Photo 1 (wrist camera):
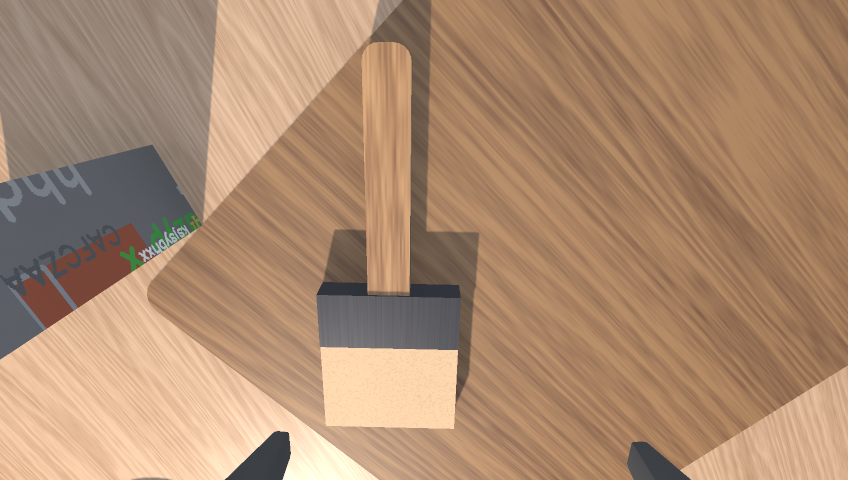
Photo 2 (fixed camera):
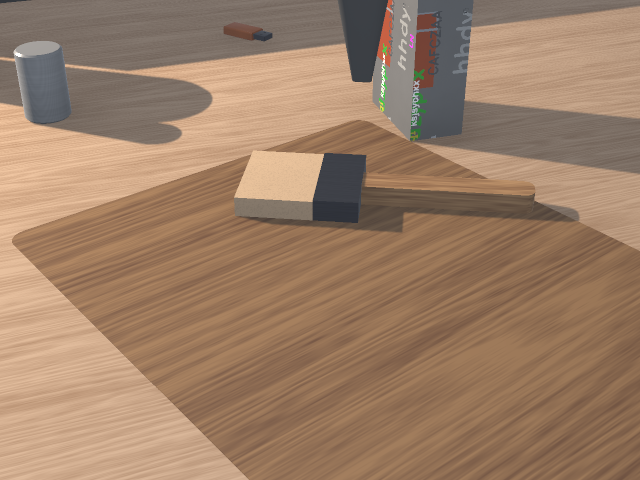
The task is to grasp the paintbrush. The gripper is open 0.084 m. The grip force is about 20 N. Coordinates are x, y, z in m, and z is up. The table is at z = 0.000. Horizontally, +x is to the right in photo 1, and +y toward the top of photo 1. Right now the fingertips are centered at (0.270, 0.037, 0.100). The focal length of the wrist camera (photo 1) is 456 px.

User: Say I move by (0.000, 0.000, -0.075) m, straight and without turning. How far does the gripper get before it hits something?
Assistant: All the way

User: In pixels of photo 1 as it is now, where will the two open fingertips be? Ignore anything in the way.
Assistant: (343, 302) and (552, 308)

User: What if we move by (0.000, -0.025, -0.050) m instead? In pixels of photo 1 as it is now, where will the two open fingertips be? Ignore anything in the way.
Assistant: (335, 395) and (563, 401)

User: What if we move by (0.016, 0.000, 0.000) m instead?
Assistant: (355, 444) and (695, 454)

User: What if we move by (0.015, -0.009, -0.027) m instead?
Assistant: (364, 399) and (635, 407)

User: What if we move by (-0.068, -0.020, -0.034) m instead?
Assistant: (122, 412) and (373, 419)

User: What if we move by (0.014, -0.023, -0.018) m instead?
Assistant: (362, 458) and (641, 466)
